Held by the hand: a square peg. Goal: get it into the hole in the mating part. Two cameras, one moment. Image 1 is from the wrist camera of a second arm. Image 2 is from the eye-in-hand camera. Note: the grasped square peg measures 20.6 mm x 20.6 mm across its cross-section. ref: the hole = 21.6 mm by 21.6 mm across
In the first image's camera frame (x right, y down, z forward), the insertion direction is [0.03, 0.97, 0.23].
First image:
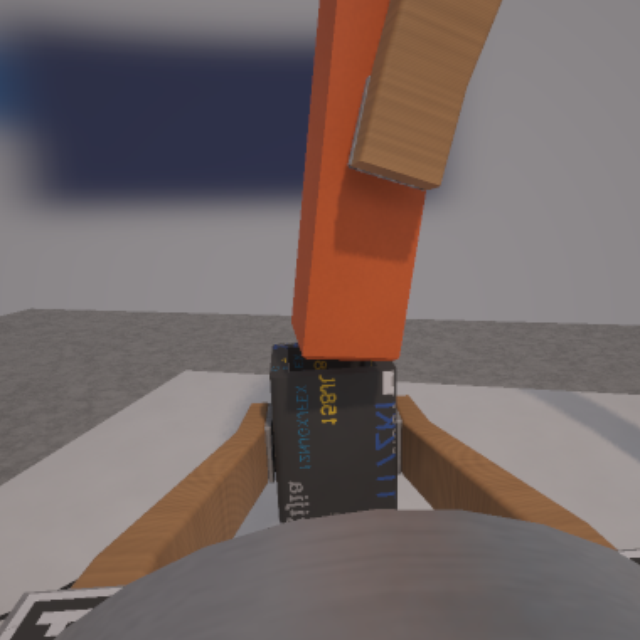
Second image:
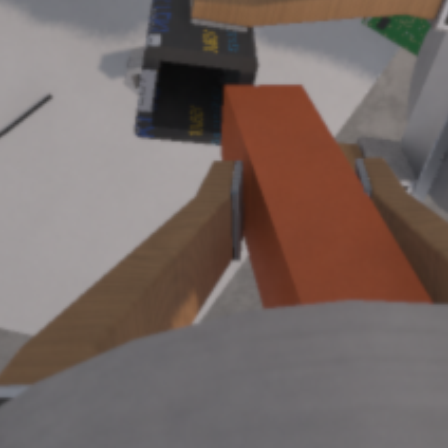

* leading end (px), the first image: (341, 344)
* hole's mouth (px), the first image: (329, 356)
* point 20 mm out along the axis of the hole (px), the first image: (326, 280)
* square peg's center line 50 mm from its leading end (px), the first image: (370, 106)
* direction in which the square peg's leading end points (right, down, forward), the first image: [-0.11, 0.94, 0.31]
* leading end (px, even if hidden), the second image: (260, 117)
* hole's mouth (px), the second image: (195, 98)
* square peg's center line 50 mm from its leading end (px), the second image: (310, 236)
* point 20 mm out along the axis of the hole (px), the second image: (194, 143)
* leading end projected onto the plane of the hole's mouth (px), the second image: (257, 101)
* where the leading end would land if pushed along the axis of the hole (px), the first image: (342, 376)

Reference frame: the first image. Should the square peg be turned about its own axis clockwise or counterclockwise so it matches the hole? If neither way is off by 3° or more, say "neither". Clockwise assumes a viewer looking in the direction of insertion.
clockwise

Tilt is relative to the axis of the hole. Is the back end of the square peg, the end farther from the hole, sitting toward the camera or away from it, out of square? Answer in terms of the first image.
Toward the camera

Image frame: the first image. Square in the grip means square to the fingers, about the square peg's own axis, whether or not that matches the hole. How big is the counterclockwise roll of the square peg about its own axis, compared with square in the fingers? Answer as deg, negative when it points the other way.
-5.5

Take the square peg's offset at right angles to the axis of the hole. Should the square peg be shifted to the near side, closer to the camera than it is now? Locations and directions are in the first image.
No

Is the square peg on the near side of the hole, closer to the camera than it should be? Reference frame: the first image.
Yes

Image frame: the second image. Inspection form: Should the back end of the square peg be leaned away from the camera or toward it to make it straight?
The back end should be leaned 6.3° away from the camera.

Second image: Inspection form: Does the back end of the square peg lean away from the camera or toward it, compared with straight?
The back end leans 6.3° toward the camera.
